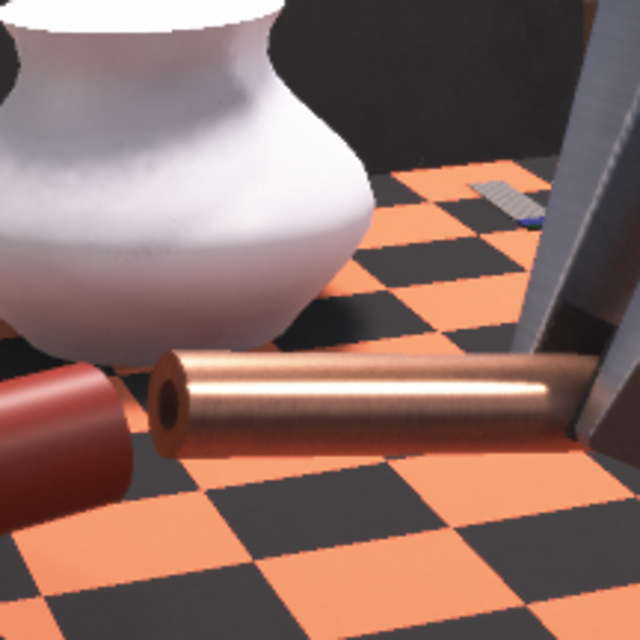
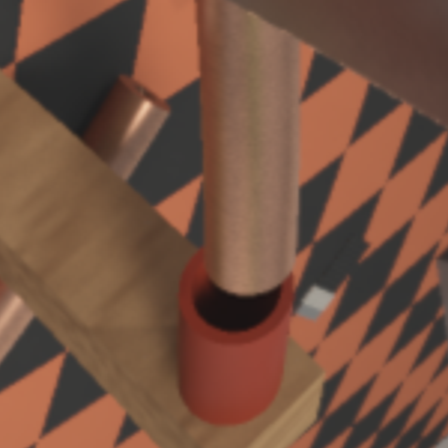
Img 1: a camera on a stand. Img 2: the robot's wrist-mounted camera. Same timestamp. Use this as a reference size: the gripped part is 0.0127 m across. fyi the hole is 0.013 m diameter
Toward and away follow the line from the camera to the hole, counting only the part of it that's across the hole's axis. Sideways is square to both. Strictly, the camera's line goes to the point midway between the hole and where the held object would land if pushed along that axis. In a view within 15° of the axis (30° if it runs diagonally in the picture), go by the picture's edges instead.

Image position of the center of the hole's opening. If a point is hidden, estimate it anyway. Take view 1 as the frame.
x=95, y=433

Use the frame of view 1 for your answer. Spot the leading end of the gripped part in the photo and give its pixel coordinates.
x=168, y=405

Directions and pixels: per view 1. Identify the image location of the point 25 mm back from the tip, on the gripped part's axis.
x=358, y=404

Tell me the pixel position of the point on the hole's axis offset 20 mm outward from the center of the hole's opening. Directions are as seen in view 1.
x=242, y=394

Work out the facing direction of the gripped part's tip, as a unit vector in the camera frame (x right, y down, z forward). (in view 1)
[-0.84, -0.04, -0.54]

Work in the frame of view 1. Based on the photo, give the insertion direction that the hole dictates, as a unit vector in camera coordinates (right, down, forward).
[-0.75, 0.17, -0.63]

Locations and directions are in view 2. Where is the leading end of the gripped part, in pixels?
x=250, y=257

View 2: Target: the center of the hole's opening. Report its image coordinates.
x=236, y=288

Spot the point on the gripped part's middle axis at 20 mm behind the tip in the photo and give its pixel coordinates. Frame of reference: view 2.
x=251, y=140

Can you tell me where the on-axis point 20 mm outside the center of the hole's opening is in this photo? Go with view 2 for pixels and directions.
x=240, y=210

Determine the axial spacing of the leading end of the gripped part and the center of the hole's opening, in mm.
9.2

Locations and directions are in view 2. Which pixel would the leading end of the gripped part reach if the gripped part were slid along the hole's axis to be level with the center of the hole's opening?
x=247, y=291

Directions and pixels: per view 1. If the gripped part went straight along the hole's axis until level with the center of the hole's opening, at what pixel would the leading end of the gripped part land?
x=98, y=423

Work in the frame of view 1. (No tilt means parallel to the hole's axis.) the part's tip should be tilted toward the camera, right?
yes

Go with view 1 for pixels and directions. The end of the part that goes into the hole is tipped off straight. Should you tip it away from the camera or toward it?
toward

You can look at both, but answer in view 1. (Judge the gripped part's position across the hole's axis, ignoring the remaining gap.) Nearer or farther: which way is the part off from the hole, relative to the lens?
Nearer

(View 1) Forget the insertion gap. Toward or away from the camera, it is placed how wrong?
Too much toward the camera

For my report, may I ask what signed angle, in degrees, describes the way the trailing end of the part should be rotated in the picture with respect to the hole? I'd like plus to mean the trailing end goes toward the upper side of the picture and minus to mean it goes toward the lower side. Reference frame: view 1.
+13°

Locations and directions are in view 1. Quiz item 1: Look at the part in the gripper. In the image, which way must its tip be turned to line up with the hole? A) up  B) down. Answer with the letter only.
B

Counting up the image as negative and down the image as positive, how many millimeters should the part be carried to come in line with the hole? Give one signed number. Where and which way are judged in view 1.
+1.1 mm
